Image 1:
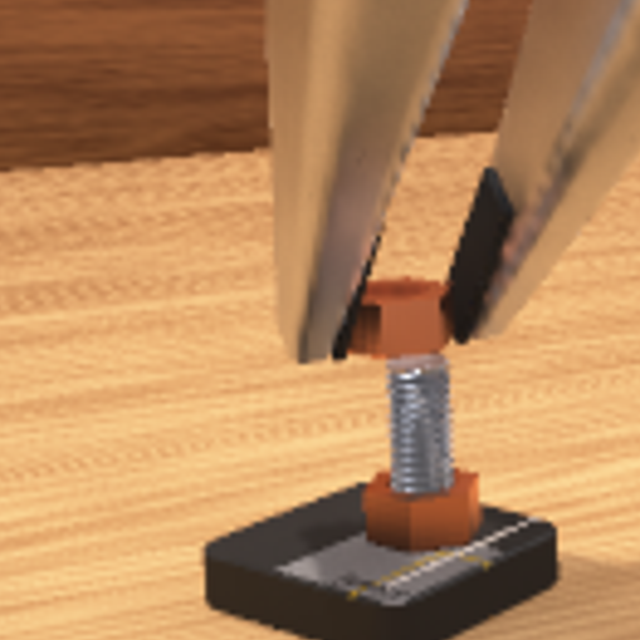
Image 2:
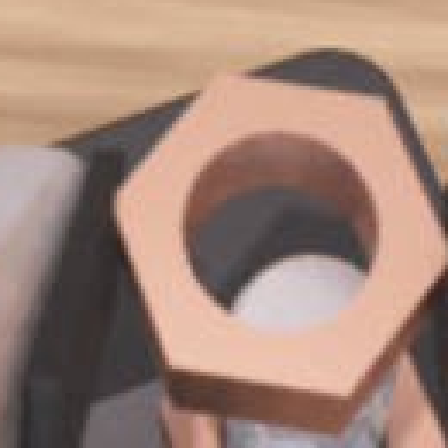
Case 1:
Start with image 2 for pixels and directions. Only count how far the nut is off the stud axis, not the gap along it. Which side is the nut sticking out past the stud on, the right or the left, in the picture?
left

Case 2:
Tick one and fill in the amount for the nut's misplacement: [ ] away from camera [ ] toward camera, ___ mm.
Away from camera, 2 mm

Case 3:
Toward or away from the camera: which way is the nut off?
Away from the camera

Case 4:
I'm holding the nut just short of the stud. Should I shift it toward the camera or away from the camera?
I should shift it toward the camera.
